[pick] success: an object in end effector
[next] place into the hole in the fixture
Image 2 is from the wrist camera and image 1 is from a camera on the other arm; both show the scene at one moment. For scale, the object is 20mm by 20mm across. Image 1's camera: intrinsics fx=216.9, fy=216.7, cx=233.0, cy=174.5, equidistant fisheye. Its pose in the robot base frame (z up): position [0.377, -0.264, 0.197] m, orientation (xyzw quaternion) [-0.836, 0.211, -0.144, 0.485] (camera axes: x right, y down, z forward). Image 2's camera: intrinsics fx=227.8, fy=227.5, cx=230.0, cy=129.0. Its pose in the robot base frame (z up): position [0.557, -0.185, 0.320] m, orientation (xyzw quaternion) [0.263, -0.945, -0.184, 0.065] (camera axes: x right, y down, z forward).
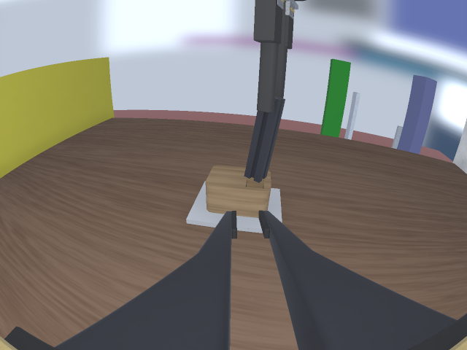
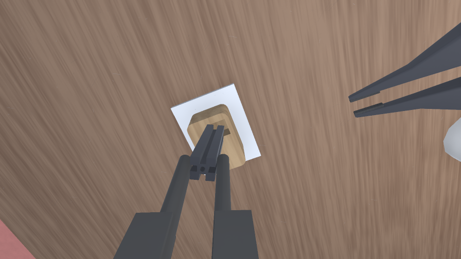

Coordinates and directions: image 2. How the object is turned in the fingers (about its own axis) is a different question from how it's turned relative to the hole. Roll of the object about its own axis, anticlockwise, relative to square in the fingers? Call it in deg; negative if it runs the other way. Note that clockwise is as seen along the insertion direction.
-5

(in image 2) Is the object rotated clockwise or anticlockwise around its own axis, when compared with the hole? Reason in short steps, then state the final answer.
Across its tip, its midline runs from x=206, y=132 to x=223, y=133
Matched to the hole, that would run from x=207, y=135 to x=223, y=130
So it's rolled about 25° clockwise
Answer: Clockwise

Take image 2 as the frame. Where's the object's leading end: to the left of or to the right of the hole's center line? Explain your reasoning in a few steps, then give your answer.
Tip at x=215, y=133, hole at x=219, y=129
Gap along the axis ≈ 5.6 mm
Pushed straight in, it lands at x=215, y=131
Its miss has a component of 4.1 px to the left
Scale that way ≈ 0.83 px/mm
Offset = 4.1 / 0.83 = 4.9 mm
Answer: Left

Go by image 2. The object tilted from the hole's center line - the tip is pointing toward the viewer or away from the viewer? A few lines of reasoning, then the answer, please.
Tip at x=215, y=133
50 mm back along its center line: x=209, y=148
If it were straight, that would be at x=213, y=153
The difference has a component of 4.3 px toward the viewer
At about 0.91 px/mm, that's 4.3 / 0.91 = 4.7 mm
Its rear end leans asin(4.7 / 50) = 5° that way, so its tip points away from the viewer
Answer: Away

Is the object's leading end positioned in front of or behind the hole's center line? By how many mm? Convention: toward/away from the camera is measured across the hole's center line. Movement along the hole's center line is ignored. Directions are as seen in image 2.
2.8 mm behind

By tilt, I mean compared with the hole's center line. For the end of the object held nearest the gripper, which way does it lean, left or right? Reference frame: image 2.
left

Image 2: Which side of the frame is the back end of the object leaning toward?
Left

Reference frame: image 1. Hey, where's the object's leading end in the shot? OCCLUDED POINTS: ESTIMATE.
x=255, y=176

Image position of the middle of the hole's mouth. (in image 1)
x=255, y=183

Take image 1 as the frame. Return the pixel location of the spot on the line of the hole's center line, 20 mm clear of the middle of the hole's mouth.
x=256, y=167

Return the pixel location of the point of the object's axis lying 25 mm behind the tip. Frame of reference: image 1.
x=259, y=157

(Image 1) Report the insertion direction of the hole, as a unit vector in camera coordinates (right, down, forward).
[-0.04, 0.87, 0.49]

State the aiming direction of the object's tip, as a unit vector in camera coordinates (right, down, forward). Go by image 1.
[-0.16, 0.87, 0.47]

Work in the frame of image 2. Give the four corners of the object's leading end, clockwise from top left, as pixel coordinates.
x=207, y=124, x=224, y=125, x=223, y=141, x=206, y=140

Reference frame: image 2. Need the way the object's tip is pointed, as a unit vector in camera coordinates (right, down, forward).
[0.04, -0.29, 0.96]

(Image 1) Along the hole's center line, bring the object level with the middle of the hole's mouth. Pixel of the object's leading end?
x=255, y=180
